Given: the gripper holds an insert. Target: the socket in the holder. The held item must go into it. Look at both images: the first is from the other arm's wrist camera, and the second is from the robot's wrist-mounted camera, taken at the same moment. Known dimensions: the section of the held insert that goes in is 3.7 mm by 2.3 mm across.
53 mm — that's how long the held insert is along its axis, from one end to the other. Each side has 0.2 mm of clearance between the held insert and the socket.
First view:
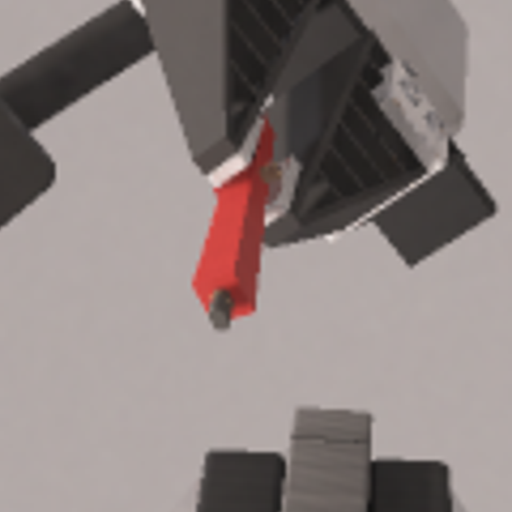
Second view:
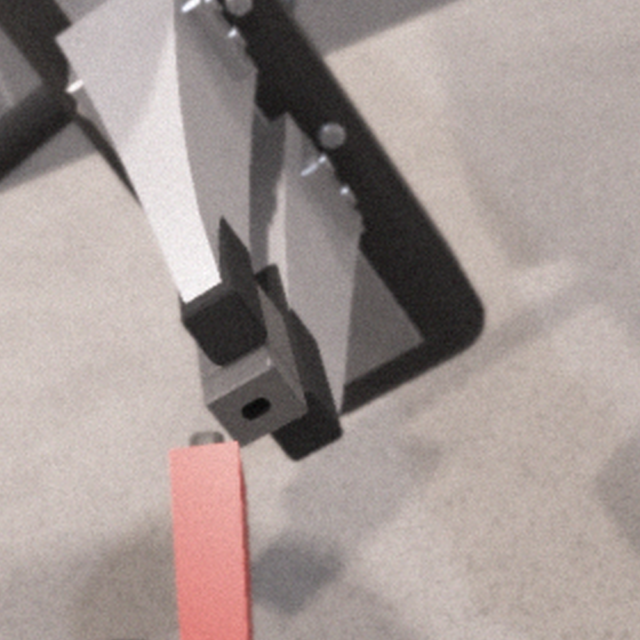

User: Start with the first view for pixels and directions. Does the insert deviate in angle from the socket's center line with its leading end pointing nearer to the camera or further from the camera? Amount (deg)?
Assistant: further, 3°

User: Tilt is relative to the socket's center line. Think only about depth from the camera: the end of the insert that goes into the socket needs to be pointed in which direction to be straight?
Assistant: Toward the camera

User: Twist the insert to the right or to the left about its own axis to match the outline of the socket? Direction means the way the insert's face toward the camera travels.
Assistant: right

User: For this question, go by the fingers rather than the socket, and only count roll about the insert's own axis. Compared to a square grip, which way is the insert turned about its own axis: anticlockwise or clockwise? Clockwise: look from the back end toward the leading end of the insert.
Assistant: anticlockwise

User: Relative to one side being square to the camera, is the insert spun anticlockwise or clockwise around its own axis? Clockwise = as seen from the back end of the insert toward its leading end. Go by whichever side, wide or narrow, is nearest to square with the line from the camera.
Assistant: clockwise
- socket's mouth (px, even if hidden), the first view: (331, 443)
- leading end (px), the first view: (218, 320)
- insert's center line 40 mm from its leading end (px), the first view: (250, 166)
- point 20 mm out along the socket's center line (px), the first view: (340, 347)
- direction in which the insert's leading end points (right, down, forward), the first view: [-0.03, 0.70, -0.72]
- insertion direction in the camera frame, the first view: [-0.03, 0.65, -0.76]
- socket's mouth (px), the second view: (256, 408)
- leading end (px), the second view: (206, 439)
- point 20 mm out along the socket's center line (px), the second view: (277, 510)
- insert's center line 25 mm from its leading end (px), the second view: (216, 618)
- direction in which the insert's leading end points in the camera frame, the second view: [0.11, -0.51, 0.85]
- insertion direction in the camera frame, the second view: [0.07, -0.48, 0.88]
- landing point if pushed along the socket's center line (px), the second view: (189, 317)
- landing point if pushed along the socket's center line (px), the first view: (192, 438)
